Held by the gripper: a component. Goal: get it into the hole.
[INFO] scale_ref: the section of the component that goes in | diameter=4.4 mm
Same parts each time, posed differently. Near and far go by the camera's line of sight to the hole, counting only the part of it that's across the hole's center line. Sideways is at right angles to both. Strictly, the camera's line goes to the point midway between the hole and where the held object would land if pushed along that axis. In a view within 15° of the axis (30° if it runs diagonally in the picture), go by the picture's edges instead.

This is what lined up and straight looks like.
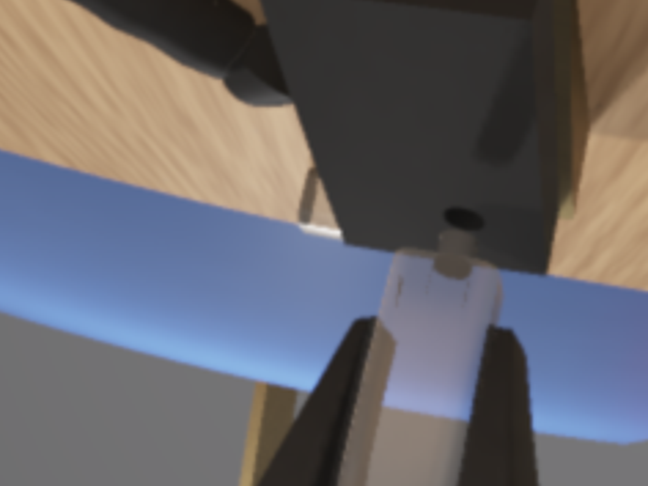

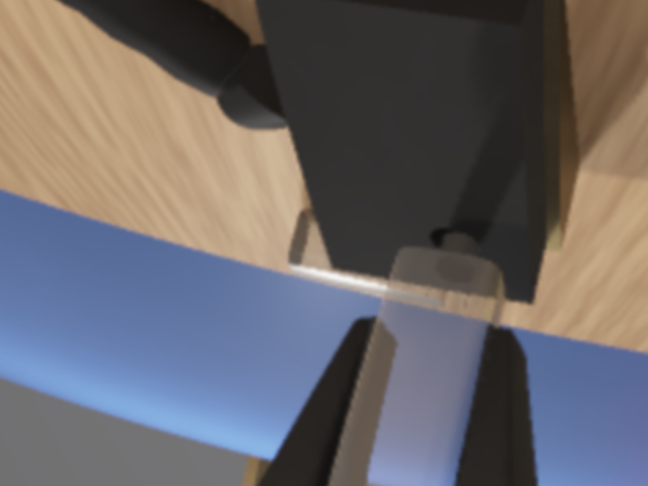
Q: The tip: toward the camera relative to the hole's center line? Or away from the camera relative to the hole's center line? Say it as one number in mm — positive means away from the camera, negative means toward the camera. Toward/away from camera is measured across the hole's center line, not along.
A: -0.8
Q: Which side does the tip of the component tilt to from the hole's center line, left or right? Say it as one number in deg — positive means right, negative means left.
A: -0.2
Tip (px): [462, 243]
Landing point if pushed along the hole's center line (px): [462, 241]

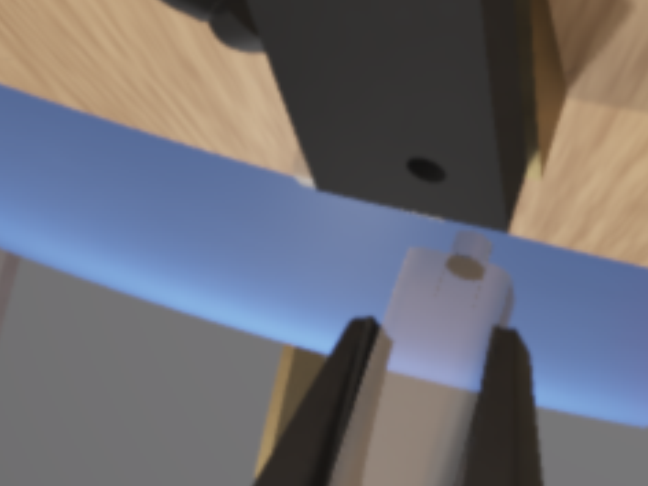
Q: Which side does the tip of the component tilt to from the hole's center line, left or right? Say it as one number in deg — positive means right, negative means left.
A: 0.6
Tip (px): [474, 240]
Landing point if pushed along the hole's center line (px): [491, 187]

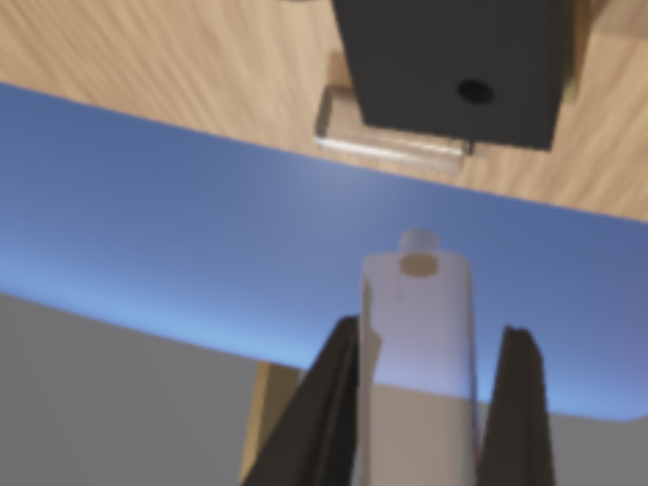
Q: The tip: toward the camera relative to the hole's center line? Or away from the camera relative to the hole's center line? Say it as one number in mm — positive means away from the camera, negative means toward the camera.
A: 1.1
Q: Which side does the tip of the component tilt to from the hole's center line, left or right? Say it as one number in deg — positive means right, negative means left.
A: -12.1
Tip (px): [419, 237]
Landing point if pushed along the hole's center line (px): [459, 92]

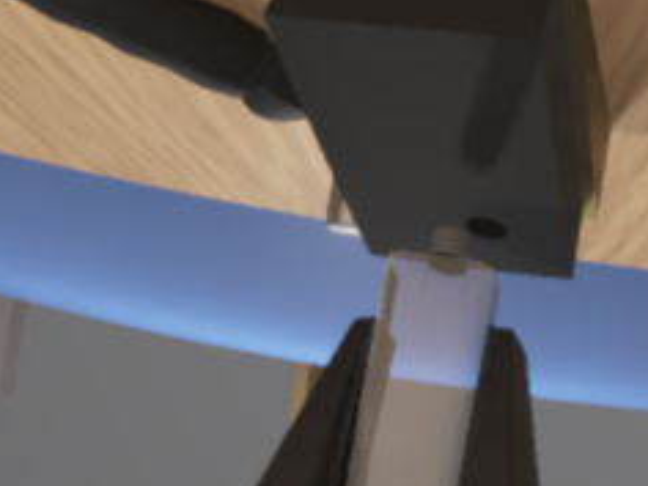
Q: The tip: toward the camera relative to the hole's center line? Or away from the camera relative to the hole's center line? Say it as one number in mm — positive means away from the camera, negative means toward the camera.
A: -1.3
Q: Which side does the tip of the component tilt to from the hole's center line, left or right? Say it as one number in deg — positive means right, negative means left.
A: -1.9
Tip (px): [453, 235]
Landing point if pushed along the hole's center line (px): [457, 216]
